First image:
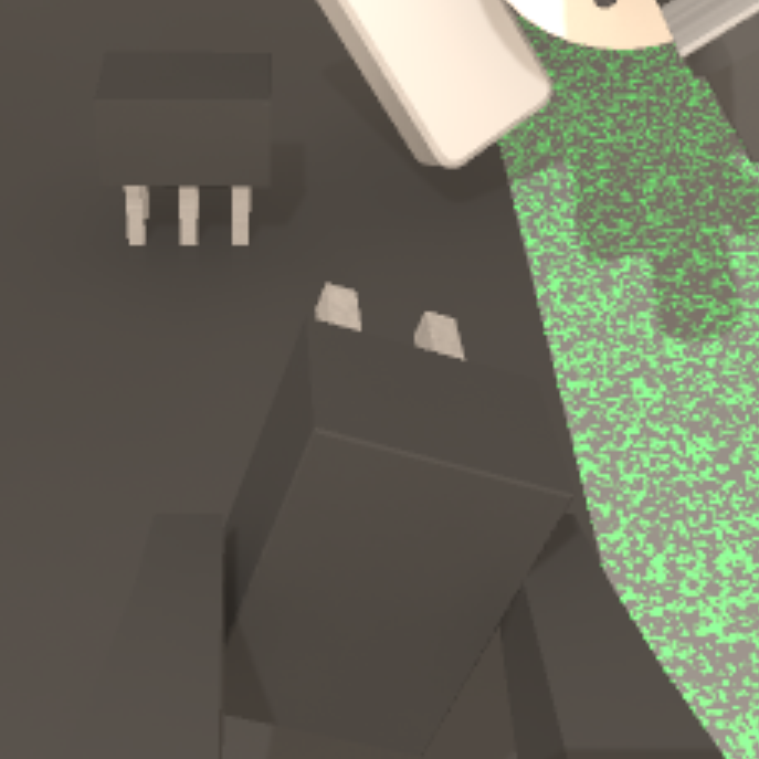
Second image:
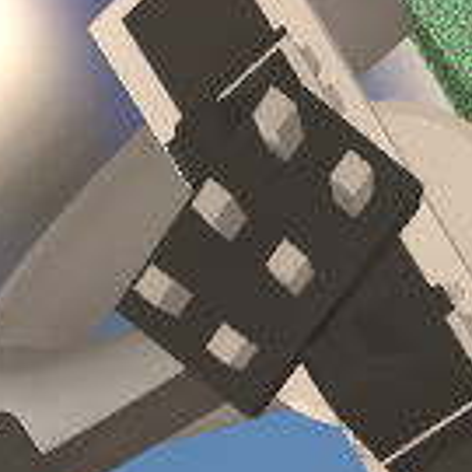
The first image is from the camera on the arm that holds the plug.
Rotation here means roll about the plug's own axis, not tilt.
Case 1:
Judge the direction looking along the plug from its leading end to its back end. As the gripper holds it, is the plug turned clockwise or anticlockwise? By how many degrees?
Anticlockwise, 17°

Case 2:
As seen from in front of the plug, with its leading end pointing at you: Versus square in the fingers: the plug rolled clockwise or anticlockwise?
Anticlockwise

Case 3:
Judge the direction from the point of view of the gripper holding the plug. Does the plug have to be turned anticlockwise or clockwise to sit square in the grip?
Anticlockwise

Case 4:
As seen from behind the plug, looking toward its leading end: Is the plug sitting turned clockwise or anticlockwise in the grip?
Clockwise
